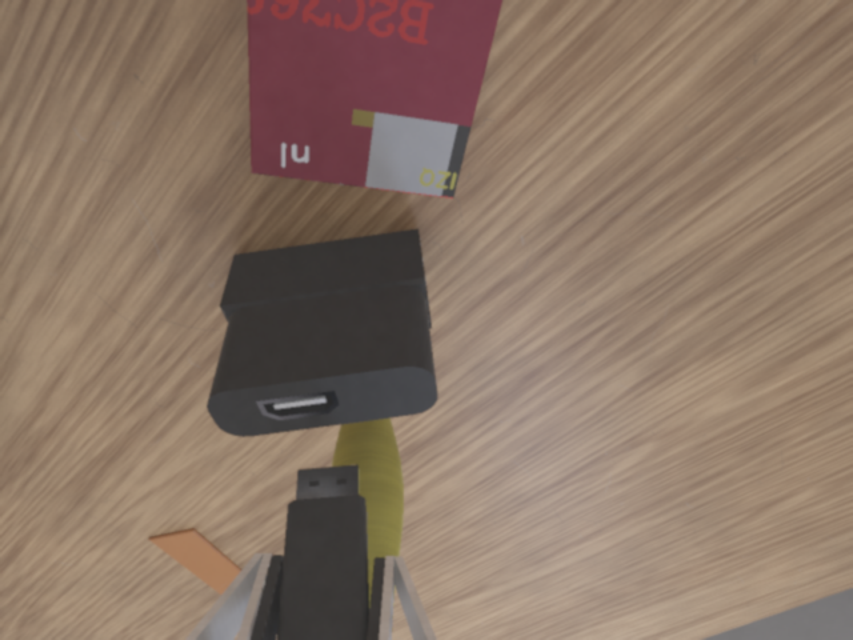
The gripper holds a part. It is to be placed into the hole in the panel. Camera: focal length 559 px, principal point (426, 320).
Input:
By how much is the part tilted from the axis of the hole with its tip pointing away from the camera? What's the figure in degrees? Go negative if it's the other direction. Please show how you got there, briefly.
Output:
If it were straight, the part would be seen about 58° from end-on
It's seen about 59° from end-on
Its back end leans 59 - 58 = 1° away from the camera, so its tip points toward the camera
Answer: -1
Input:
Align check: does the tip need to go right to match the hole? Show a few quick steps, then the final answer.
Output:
Tip at (329, 471), hole at (299, 406)
Gap along the axis ≈ 3.2 mm
Pushed straight in, it lands at (329, 459)
Its miss has a component of 33.8 px right
Scale that way ≈ 4.47 px/mm
Offset = 33.8 / 4.47 = 7.6 mm
Answer: No
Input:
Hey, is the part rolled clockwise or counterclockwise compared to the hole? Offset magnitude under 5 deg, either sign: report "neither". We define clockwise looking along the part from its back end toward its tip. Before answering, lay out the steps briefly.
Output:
Across its tip, its midline runs from (299, 473) to (358, 468)
Matched to the hole, that would run from (299, 475) to (358, 466)
So it's rolled about 8° clockwise
Answer: Clockwise
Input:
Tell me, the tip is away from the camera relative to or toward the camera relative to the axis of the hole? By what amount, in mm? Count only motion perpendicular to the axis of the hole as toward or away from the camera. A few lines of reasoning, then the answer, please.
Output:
Tip at (329, 471), hole at (299, 406)
Gap along the axis ≈ 3.2 mm
Pushed straight in, it lands at (329, 459)
Its miss has a component of 51.6 px away from the camera
Scale that way ≈ 2.62 px/mm
Offset = 51.6 / 2.62 = 19.7 mm
Answer: 19.7 mm away
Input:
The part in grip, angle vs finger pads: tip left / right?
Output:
Left
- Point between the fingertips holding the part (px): (330, 569)
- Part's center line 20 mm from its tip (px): (327, 555)
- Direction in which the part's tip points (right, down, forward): [-0.10, -0.70, 0.71]
